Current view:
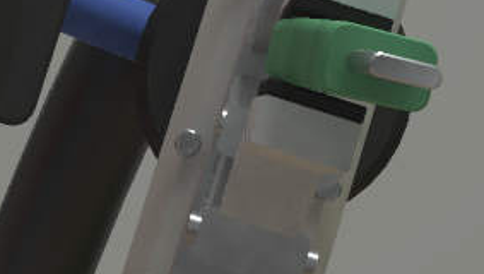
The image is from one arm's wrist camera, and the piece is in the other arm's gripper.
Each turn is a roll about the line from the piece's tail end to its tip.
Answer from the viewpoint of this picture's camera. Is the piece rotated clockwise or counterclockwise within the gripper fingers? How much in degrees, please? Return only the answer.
4.4° counterclockwise
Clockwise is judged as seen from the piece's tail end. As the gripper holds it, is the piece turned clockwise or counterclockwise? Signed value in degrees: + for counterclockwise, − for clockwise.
-4.4
